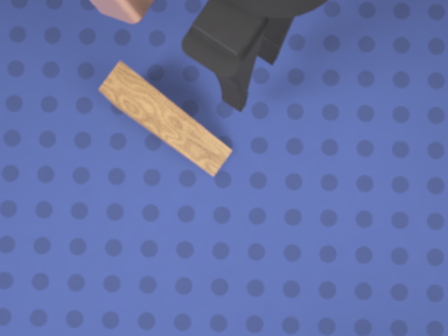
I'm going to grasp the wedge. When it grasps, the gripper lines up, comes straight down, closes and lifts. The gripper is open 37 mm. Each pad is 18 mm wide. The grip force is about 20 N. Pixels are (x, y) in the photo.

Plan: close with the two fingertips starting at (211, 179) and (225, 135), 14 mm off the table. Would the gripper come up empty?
Yes.
